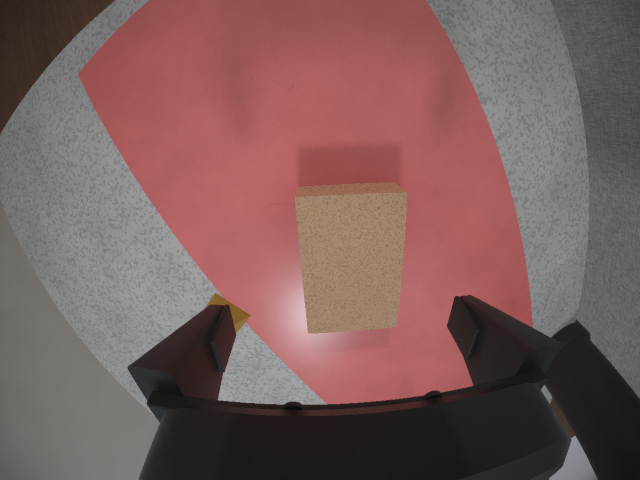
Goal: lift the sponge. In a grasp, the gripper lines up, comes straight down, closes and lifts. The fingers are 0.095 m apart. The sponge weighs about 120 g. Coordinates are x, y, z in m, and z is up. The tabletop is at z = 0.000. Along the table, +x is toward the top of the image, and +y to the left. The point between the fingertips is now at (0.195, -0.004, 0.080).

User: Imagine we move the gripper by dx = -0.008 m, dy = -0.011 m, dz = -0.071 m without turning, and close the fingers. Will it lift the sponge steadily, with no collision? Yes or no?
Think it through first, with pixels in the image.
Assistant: Open fingertips: (278, 261) and (421, 257)
Their height above the table: 0.010 m
Way in: clear.
The fingers overlap it by 0.016 m from their tips.
Width at the pads: 0.060 m
Once gripped, the pads press on it head-on.
Weight: about 120 g
Center of mass: (350, 261), 0.001 m horizontally from the middle of where it's gripped
The pads can hold that.
Answer: Yes
